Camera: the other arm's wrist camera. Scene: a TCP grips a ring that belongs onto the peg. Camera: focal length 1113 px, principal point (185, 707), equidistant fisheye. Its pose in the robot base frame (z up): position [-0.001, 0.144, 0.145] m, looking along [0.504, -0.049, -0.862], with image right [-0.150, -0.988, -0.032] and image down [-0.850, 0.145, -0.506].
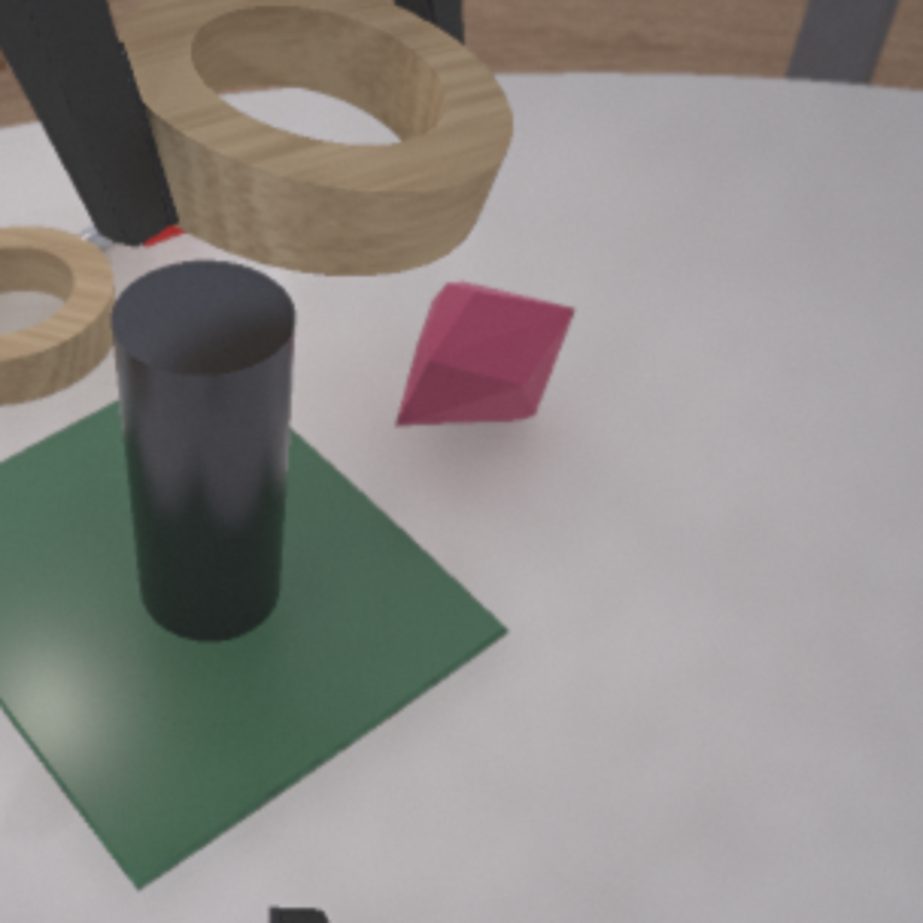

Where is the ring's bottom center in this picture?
(298, 151)
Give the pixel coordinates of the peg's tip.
(203, 314)
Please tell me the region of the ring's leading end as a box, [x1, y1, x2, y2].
[109, 53, 479, 278]
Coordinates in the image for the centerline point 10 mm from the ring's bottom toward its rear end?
(317, 81)
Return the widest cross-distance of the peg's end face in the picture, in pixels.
185
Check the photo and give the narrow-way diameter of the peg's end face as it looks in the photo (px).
115
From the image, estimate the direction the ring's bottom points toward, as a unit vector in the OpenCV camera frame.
[-0.13, 0.42, 0.90]
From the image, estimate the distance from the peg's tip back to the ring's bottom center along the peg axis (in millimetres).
19
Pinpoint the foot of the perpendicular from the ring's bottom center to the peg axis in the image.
(199, 180)
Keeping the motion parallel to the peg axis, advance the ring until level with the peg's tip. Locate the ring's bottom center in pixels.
(293, 282)
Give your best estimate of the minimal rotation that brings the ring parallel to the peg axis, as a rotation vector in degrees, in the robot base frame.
[-9, 7, 0]
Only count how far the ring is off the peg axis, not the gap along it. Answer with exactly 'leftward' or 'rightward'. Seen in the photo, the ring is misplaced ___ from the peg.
rightward
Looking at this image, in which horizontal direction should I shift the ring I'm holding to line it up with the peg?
To the left.
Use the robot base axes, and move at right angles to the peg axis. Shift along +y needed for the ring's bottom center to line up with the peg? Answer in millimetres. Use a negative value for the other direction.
12
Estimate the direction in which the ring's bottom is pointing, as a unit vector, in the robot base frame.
[0.12, 0.15, -0.98]
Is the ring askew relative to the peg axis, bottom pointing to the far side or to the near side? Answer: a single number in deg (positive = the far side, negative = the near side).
5
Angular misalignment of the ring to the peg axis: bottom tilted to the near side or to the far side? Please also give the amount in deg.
5 degrees to the far side
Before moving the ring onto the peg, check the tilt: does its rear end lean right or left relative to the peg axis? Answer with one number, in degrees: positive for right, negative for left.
10
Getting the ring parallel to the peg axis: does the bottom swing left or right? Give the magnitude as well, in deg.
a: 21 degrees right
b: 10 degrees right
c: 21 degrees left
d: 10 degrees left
b
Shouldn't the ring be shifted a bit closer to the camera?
Yes
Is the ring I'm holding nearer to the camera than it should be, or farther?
It's farther than it should be.
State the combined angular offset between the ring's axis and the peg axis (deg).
11
